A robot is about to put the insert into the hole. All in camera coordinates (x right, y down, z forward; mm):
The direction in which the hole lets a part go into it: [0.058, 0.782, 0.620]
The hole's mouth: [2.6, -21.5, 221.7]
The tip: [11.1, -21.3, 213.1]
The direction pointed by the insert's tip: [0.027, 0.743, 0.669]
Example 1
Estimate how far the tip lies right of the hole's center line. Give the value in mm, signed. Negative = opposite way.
9
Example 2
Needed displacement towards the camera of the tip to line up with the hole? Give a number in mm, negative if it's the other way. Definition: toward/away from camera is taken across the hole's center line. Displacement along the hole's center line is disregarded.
-7
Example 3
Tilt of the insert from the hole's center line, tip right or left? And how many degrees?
Left, 2 degrees
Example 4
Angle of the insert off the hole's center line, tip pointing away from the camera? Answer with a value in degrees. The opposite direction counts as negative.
4
